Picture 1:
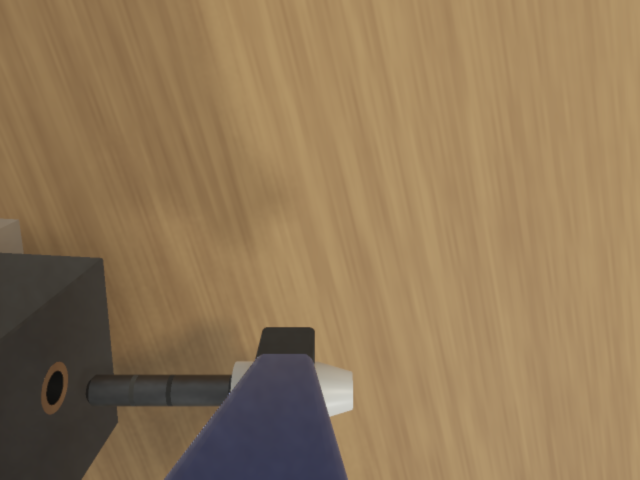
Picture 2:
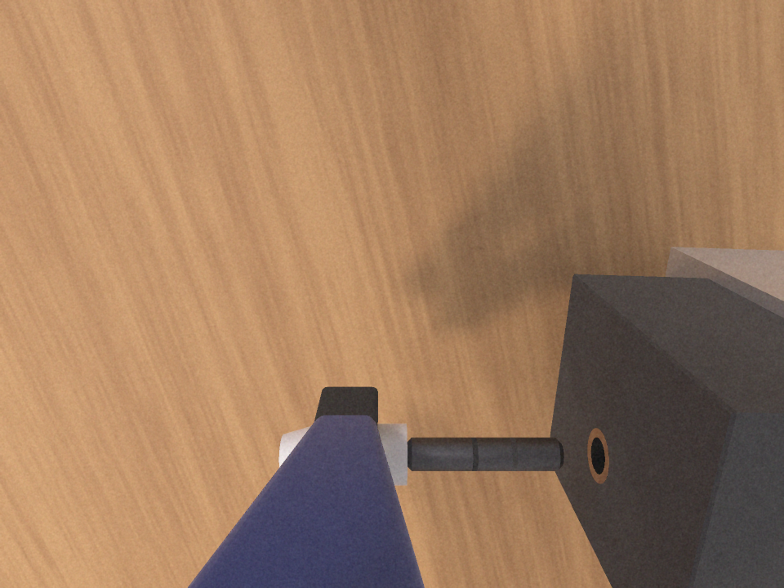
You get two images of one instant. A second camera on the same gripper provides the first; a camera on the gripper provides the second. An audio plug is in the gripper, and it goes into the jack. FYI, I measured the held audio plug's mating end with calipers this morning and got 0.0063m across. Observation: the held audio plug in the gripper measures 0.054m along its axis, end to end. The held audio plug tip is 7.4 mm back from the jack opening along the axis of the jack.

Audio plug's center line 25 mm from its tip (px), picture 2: [432, 454]
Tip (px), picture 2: [560, 454]
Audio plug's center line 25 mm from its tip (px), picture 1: [211, 390]
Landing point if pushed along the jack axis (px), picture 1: [55, 388]
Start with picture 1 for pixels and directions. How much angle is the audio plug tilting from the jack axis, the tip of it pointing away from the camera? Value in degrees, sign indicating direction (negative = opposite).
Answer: 0
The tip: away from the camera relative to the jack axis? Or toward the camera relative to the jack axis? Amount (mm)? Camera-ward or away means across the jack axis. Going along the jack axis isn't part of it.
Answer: 0.1 mm away
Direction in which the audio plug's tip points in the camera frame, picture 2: [1.00, 0.00, 0.00]
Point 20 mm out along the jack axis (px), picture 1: [150, 393]
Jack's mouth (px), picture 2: [597, 455]
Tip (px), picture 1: [90, 390]
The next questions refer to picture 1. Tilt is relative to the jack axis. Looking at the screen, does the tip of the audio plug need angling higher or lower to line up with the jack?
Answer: Higher
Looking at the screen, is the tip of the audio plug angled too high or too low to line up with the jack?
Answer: Too low
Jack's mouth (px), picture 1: [55, 387]
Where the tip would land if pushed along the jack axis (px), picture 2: [598, 454]
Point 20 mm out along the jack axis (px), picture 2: [496, 453]
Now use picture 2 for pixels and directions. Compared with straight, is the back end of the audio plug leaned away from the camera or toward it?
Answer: Away from the camera
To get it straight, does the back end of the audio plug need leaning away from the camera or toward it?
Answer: Toward the camera
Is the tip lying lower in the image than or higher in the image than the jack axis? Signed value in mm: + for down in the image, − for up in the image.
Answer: -0.2
